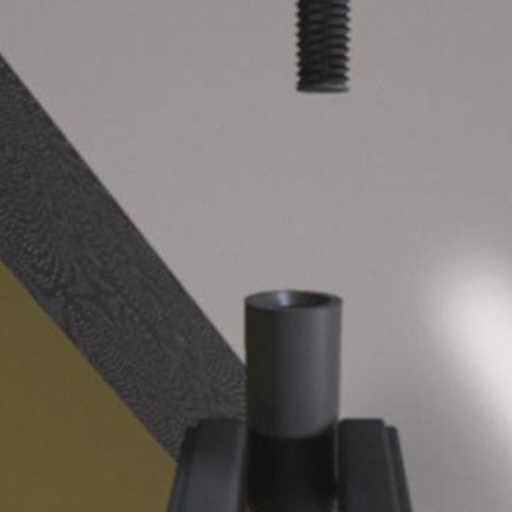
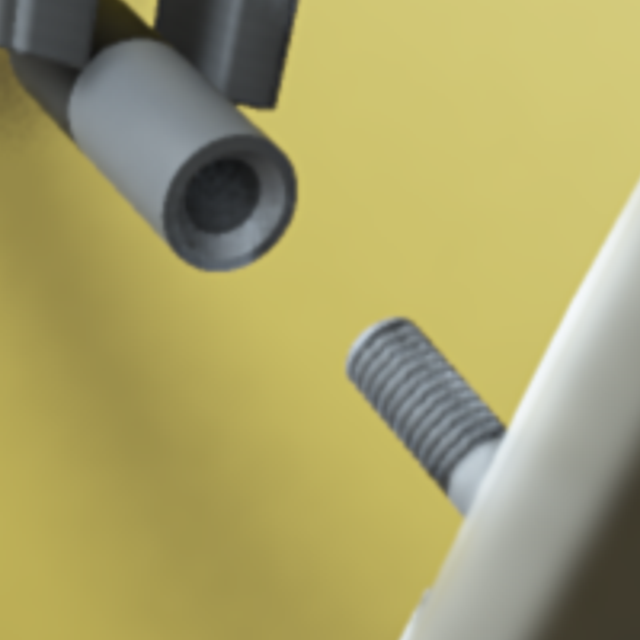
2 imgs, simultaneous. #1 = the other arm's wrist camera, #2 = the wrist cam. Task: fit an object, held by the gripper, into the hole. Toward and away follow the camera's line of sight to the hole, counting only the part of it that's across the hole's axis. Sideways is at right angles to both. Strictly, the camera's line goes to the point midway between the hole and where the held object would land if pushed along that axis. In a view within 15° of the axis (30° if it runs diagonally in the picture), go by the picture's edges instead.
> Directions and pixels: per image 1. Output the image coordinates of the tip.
(322, 91)
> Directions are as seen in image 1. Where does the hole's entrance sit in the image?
(293, 299)
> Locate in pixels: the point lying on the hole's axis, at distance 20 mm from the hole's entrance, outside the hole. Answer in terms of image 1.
(294, 167)
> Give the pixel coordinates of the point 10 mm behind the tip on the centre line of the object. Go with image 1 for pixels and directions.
(323, 14)
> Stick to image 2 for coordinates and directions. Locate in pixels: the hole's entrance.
(232, 206)
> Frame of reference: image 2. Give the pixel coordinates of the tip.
(381, 350)
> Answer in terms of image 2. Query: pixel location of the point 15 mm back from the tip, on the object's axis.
(477, 463)
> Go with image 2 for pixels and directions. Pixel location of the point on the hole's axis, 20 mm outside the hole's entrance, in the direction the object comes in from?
(339, 313)
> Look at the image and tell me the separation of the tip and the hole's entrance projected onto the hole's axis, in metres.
0.031 m
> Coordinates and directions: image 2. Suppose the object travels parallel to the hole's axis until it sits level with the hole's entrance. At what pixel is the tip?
(207, 175)
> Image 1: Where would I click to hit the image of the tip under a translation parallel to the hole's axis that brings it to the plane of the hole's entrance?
(318, 303)
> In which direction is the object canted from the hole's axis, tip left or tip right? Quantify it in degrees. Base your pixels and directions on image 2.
right, 4 degrees
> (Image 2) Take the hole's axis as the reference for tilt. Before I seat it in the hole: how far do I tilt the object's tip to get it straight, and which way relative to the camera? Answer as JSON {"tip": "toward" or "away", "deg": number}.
{"tip": "away", "deg": 3}
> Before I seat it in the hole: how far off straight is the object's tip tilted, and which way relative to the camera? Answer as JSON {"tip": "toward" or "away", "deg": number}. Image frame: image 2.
{"tip": "toward", "deg": 3}
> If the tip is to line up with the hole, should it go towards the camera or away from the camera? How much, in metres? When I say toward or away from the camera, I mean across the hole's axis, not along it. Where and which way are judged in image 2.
away, 0.005 m
